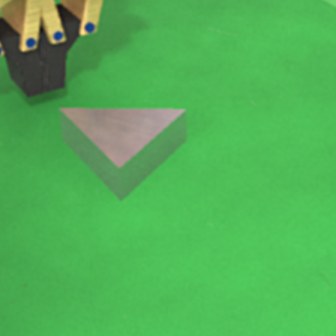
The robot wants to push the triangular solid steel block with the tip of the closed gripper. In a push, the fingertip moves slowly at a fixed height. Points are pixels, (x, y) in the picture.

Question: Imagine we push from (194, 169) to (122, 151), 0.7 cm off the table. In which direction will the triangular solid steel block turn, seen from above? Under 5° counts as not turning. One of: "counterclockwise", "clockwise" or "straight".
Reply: clockwise
